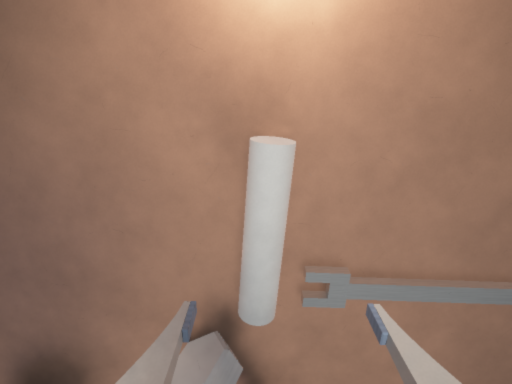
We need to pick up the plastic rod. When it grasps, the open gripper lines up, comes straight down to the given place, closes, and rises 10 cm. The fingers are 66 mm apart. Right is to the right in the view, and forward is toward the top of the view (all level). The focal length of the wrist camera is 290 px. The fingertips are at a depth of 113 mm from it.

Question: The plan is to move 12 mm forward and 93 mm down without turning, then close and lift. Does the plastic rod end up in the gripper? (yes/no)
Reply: no
